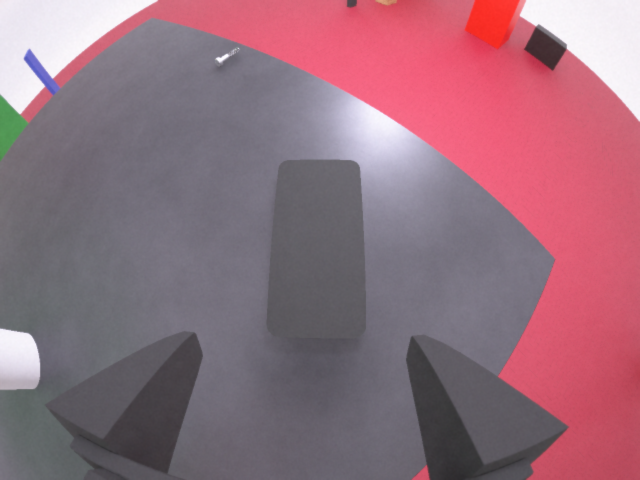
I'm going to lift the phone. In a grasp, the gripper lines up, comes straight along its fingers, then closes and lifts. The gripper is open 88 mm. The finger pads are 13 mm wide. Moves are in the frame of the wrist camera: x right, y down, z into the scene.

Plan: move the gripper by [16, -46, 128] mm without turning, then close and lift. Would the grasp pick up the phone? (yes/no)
no

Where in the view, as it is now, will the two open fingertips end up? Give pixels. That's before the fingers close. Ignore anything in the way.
[278, 238] and [380, 237]
